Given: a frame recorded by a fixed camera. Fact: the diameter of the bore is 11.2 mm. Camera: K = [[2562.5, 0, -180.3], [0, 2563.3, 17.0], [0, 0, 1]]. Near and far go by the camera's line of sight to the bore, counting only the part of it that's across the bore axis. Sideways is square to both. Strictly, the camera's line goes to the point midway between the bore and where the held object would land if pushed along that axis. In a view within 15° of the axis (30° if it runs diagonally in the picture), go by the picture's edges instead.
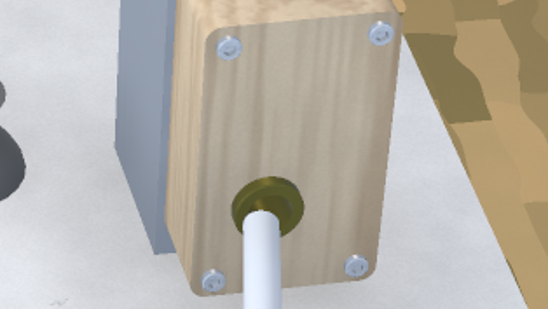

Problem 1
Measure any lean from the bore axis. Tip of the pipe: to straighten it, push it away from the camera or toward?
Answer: Toward
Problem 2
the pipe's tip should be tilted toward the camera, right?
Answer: yes
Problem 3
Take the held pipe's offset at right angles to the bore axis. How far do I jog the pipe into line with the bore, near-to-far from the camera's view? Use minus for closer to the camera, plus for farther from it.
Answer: +1 mm
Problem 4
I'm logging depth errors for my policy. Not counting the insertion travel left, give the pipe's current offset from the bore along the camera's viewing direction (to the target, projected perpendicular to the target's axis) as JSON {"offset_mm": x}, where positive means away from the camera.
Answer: {"offset_mm": -1}
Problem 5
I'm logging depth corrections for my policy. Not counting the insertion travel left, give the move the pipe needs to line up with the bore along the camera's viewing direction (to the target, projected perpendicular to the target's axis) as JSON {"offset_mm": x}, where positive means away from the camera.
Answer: {"offset_mm": 1}
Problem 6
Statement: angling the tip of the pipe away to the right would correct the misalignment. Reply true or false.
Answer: false
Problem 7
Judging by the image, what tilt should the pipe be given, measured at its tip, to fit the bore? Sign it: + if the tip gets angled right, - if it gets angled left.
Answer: -13°
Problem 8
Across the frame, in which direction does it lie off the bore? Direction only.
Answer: left
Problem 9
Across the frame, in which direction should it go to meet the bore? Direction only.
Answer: right
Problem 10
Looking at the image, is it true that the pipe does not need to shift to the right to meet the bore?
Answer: No
